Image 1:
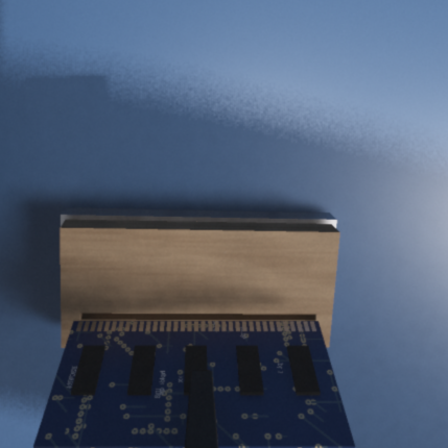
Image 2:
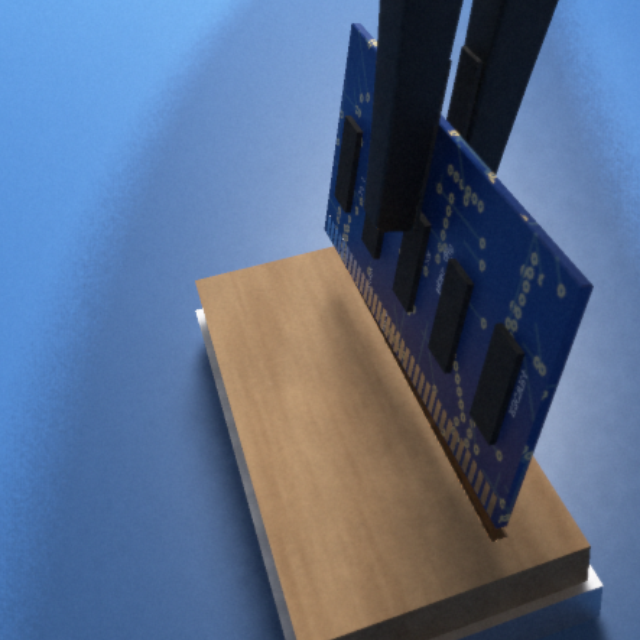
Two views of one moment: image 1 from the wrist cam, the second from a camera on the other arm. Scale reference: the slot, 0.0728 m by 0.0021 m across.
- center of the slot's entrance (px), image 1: x=200, y=317
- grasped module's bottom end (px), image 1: x=196, y=322
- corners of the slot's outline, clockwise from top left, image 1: x=84, y=313, x=312, y=314, x=312, y=320, x=84, y=319
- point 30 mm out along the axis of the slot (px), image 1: x=207, y=381
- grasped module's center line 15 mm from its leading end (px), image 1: x=195, y=365
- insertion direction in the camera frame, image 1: [-0.06, -0.18, 0.98]
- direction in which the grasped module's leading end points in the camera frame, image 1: [0.00, -0.42, 0.91]
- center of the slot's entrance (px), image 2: x=409, y=372
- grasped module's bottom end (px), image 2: x=399, y=353
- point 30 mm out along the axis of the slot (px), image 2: x=390, y=209
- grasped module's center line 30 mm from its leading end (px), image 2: x=436, y=179
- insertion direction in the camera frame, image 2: [0.05, 0.76, 0.65]
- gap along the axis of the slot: 5.9 mm
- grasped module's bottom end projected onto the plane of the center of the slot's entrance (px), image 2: x=403, y=381
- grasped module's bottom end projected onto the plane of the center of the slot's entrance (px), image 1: x=195, y=312

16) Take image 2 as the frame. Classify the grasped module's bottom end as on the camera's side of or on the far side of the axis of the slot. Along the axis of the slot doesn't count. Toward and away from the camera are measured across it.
camera's side

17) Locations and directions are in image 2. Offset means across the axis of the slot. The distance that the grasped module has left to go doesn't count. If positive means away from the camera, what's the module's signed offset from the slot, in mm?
-2.0 mm

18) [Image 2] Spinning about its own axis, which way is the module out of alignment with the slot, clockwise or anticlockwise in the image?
It's out anticlockwise.

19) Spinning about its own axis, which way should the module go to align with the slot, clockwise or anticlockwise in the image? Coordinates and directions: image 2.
It should go clockwise.

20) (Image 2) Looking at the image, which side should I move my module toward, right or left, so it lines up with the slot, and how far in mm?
Right, 1.2 mm

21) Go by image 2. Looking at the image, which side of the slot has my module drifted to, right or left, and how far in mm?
Left, 1.2 mm

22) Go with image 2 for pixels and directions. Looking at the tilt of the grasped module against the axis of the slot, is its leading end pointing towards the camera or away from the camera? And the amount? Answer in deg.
towards, 1°
